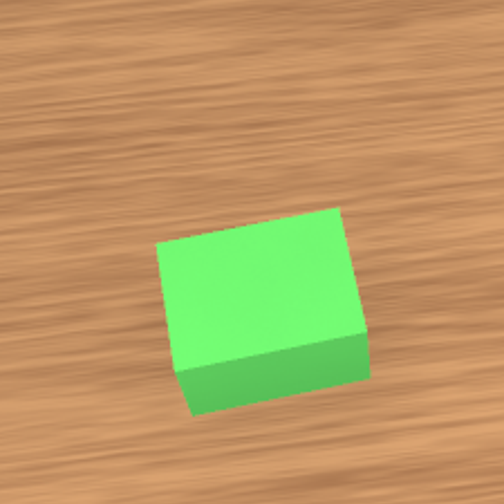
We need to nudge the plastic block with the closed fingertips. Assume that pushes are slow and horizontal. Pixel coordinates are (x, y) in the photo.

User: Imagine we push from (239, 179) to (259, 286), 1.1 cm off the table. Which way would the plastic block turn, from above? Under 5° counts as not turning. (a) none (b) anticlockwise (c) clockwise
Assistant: a
